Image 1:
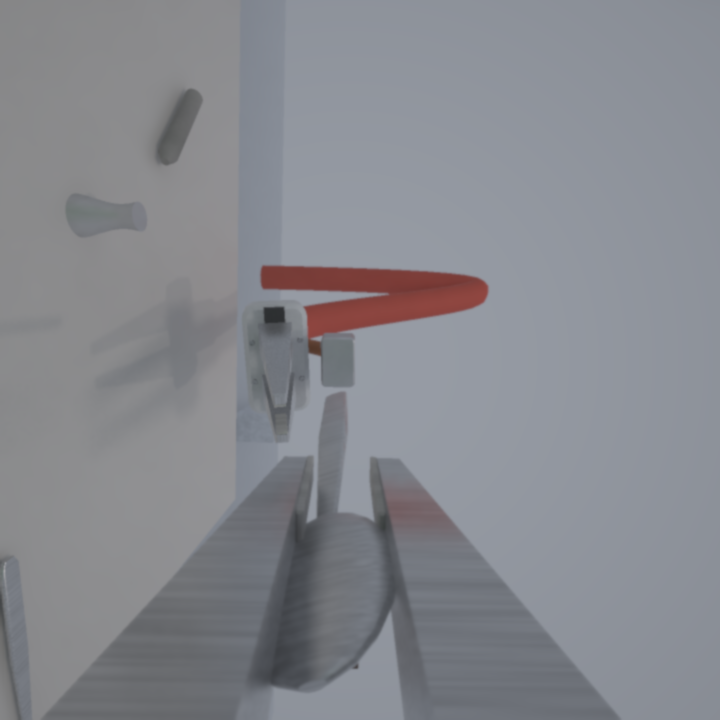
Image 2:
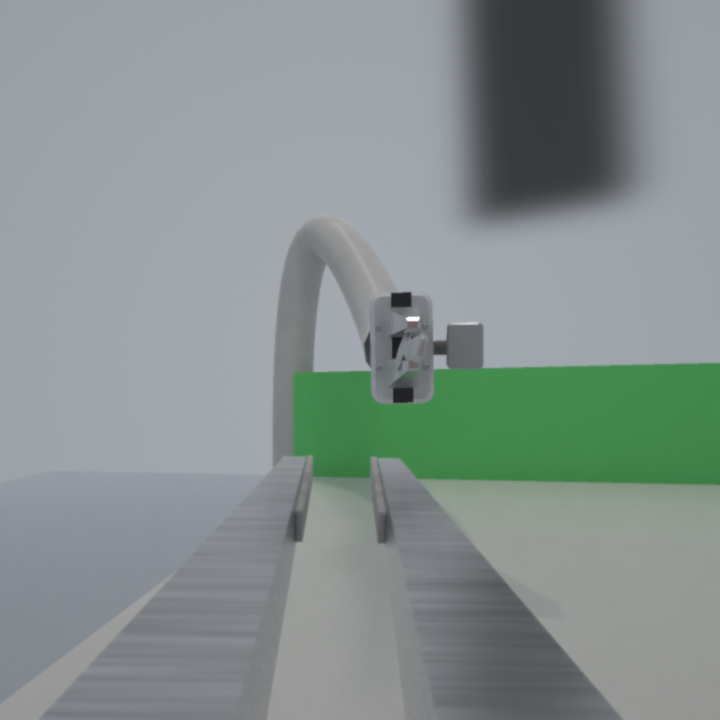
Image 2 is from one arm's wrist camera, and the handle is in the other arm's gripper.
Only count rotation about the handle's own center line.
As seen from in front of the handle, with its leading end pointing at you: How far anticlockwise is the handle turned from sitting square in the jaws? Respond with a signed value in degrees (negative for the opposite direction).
-18.7
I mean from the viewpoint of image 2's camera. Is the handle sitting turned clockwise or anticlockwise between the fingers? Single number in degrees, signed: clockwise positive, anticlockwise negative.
18.7
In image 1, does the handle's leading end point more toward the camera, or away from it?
away
